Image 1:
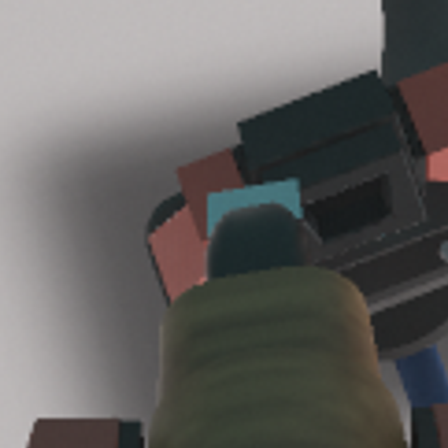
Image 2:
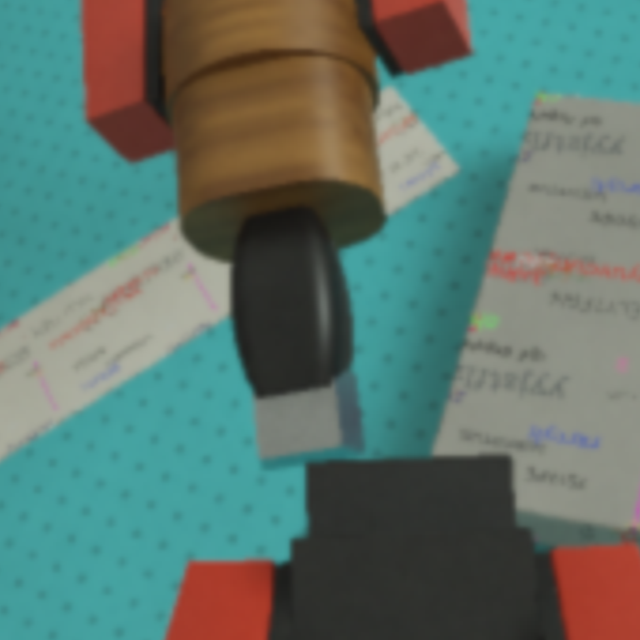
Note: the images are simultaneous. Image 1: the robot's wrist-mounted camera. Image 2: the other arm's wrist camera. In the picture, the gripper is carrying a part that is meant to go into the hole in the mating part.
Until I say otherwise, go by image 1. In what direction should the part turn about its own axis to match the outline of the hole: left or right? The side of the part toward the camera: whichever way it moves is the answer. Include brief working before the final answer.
Across its tip, its midline runs from [214, 210] to [296, 196]
Matched to the hole, that would run from [216, 216] to [294, 190]
So it's rolled about 10° right
Answer: left

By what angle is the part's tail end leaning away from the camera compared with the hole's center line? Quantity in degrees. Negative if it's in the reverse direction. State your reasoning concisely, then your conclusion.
If it were straight, the part would be seen about 33° from end-on
It's seen about 34° from end-on
Its tail end leans 34 - 33 = 1° farther from the camera, so its tip points closer to the camera
Answer: 1

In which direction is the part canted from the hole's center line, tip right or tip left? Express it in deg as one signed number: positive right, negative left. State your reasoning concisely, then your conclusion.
Tip at [255, 203]
30 mm back along its center line: [266, 335]
If it were straight, that would be at [286, 329]
The difference has a component of 20.4 px left
At about 7.9 px/mm, that's 20.4 / 7.9 = 2.6 mm
Its tail end leans asin(2.6 / 30) = 5° that way, so its tip points right
Answer: 5

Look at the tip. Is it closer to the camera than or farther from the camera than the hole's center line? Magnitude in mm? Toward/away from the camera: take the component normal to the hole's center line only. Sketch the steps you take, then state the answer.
Image 1: tip at [255, 203], hole at [349, 211]
Image 2: tip at [306, 458], hole at [409, 472]
Let g be the gap along the axis, d the offset away from image 1's camera, and s the offset to the right in image 1
s ≈ -13.2 mm
In image 1 it looks -5.8 mm out along the axis: 0.57 g + 0.82 d + 0.05 s = -5.8
In image 2 it looks 2.1 mm out along the axis: 0.97 g + 0.23 d + 0.02 s = 2.1
Solving: g = 4.7 mm, d = -9.5 mm
Answer: closer, 9.5 mm
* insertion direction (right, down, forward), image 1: [-0.14, -0.47, 0.87]
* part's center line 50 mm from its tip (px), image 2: [273, 100]
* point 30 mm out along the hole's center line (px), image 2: [400, 225]
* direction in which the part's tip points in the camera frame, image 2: [0.12, 0.91, -0.40]
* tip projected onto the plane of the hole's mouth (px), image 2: [307, 495]
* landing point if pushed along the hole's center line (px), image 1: [251, 186]

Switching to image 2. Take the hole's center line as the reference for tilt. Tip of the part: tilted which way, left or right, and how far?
5° to the right

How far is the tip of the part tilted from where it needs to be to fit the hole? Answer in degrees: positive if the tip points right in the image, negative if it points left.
+5°

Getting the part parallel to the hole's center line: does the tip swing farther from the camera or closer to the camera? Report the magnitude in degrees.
0°
